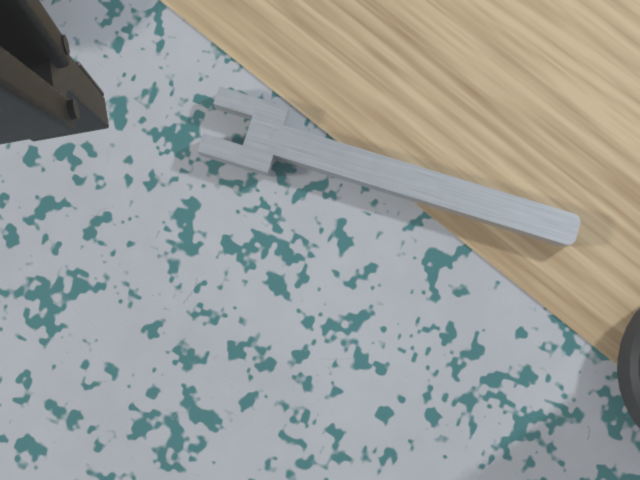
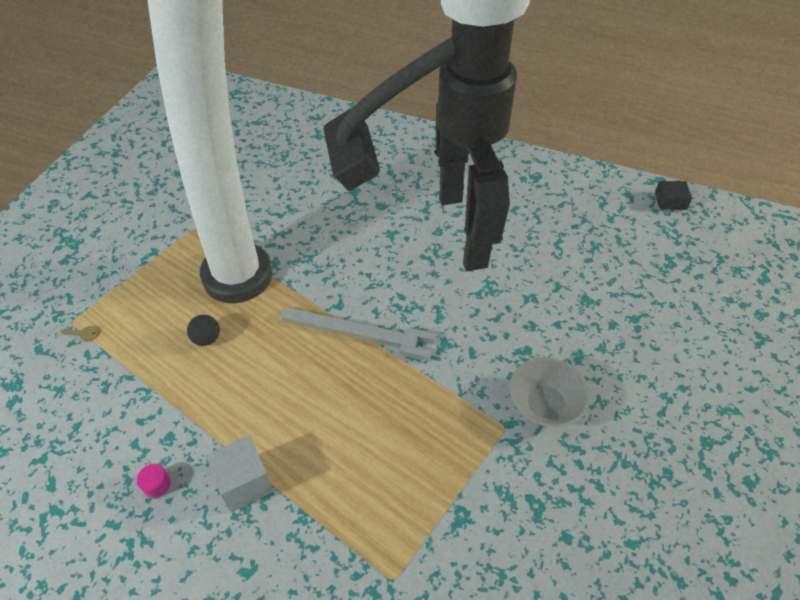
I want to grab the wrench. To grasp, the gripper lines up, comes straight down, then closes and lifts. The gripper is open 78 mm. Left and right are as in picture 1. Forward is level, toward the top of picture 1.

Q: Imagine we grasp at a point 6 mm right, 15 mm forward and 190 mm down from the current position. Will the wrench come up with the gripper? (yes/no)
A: no
